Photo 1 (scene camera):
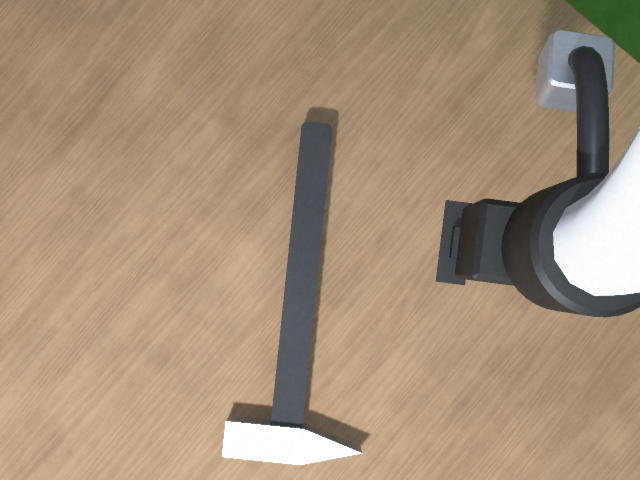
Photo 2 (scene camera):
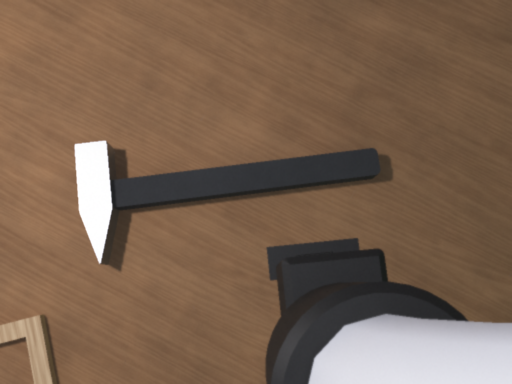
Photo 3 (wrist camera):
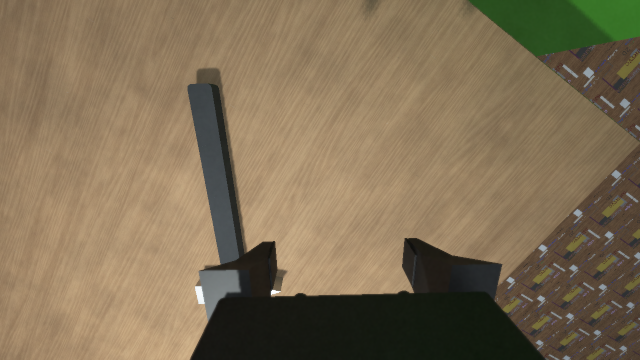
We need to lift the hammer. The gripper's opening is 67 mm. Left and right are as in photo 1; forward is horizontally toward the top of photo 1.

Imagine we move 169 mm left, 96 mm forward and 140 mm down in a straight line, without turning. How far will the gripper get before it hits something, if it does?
All the way
